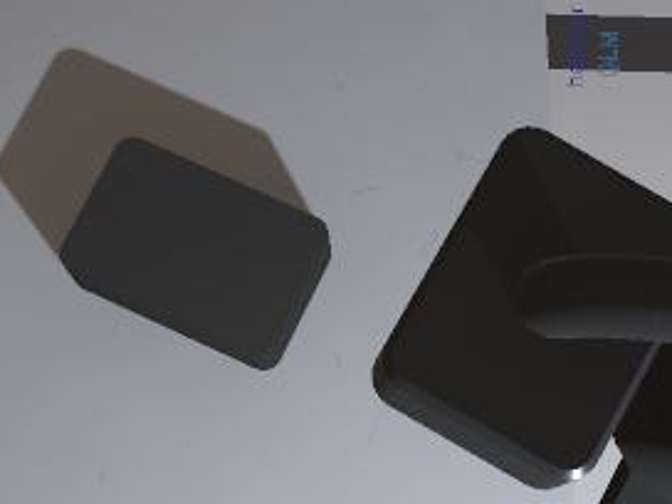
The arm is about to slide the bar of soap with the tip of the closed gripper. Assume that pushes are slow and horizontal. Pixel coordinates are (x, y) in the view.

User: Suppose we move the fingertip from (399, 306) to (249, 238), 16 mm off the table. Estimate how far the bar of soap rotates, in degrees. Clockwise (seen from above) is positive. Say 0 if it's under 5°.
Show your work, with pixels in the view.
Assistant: In the view, it goes mostly left.
The center of mass is at (198, 253).
The push's line passes above the center of mass.
Pushing left, above the center of mass, turns it counterclockwise.
Answer: -6
